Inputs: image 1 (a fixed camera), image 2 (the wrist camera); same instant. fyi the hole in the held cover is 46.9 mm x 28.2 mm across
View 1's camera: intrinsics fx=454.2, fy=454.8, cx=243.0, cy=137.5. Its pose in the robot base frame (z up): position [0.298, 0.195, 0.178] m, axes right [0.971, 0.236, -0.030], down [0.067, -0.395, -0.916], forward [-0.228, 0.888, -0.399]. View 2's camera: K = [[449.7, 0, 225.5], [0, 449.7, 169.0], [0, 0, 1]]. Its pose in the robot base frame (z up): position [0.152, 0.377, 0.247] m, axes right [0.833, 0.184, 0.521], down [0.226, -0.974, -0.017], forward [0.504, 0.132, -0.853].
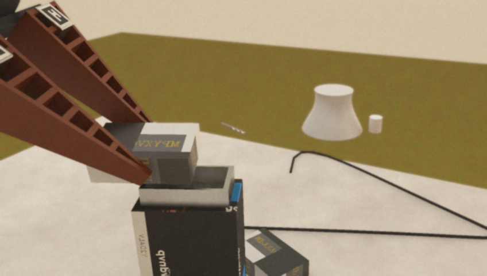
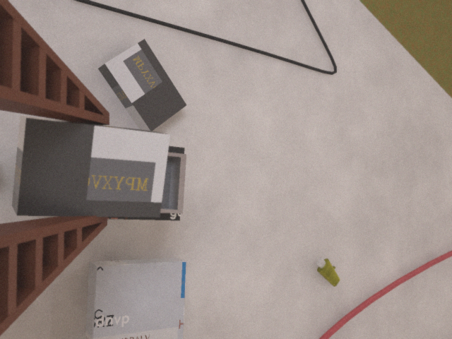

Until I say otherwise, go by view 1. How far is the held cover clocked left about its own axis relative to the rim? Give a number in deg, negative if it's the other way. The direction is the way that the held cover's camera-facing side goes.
-1
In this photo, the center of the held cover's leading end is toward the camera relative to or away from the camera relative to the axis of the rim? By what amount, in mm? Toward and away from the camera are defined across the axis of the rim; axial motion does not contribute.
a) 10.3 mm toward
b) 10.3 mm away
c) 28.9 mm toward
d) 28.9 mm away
b
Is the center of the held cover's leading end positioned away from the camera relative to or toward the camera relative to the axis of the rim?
Away
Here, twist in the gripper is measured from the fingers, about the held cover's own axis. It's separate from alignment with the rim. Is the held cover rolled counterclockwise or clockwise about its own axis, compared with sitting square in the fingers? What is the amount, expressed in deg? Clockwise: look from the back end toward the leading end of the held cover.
Clockwise, 3°
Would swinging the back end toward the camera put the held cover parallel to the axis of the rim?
No
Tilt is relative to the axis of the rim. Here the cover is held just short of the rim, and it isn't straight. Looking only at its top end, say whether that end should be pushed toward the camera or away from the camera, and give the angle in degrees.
Away from the camera, 10°
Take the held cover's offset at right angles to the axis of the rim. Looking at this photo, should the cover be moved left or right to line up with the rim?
It should be moved right.
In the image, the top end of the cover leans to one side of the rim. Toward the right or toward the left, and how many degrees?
Toward the left, 2°
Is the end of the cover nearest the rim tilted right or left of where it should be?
right
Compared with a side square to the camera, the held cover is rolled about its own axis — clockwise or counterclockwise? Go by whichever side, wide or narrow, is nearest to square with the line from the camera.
Clockwise
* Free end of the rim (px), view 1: [188, 176]
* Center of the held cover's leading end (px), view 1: [148, 164]
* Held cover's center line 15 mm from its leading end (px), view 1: [144, 140]
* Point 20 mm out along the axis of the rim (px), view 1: [185, 141]
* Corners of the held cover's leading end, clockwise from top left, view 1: [111, 146], [201, 147], [191, 184], [91, 183]
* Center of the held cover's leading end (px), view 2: [88, 165]
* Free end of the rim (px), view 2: [136, 180]
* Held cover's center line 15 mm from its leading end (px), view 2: [98, 171]
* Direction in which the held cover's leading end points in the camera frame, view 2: [-0.51, -0.15, 0.85]
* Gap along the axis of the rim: 4.7 mm
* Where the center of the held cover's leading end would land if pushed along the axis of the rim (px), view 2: [85, 166]
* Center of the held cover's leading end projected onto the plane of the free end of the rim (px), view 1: [149, 172]
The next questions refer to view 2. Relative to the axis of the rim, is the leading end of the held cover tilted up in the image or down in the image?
Up
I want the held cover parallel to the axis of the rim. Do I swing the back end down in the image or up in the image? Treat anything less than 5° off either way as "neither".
Up
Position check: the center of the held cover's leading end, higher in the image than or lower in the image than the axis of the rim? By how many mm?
Higher, 6.5 mm
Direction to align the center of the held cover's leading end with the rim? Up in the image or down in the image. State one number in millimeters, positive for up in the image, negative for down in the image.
-6.5
